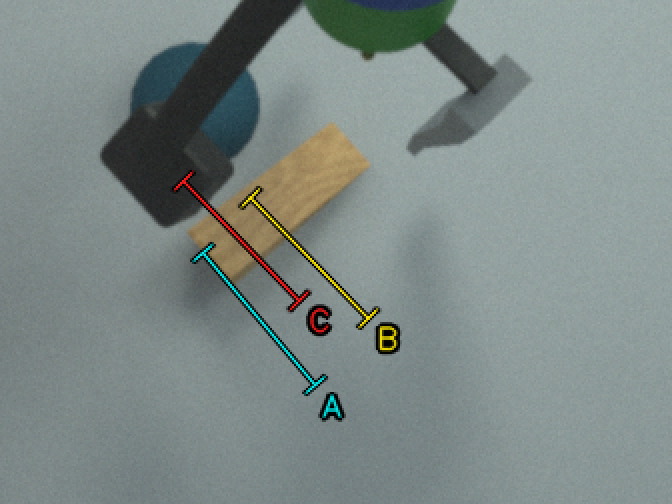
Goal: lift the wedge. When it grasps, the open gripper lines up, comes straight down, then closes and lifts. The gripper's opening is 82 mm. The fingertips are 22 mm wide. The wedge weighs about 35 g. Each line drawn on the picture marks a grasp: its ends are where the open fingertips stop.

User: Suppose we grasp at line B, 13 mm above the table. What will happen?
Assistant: A finger hits the wedge on the way in.
